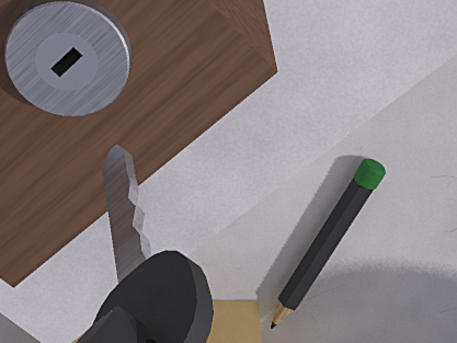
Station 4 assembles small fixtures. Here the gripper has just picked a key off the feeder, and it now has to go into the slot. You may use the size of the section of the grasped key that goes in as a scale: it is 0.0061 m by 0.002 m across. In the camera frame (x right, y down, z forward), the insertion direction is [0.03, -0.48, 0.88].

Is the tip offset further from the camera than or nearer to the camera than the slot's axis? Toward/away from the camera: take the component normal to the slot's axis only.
further
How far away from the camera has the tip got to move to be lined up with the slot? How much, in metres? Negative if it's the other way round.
-0.0035
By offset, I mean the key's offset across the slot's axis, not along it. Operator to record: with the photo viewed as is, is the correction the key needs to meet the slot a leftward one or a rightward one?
Leftward
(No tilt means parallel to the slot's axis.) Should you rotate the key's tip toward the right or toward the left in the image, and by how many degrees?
Toward the right, 11°
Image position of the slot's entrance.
(66, 62)
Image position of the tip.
(116, 151)
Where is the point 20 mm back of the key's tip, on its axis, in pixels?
(129, 222)
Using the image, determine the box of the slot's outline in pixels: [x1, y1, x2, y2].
[50, 46, 83, 77]
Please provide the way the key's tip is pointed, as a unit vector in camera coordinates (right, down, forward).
[-0.15, -0.51, 0.85]
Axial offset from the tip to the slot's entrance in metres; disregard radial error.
0.0215 m
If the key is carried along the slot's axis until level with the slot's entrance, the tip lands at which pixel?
(127, 95)
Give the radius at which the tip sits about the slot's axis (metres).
0.0134
